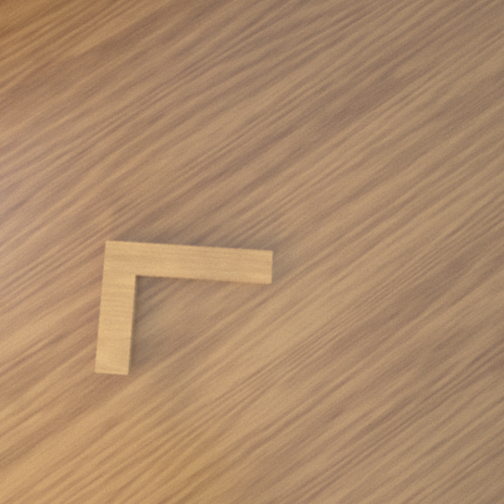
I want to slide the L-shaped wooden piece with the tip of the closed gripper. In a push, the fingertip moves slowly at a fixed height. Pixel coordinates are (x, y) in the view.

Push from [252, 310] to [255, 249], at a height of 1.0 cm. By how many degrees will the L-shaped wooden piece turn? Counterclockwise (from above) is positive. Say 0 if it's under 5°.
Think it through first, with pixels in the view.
In the view, it goes mostly up.
The center of mass is at [162, 284].
The push's line passes right of the center of mass.
Pushing up, right of the center of mass, turns it counterclockwise.
Answer: 21
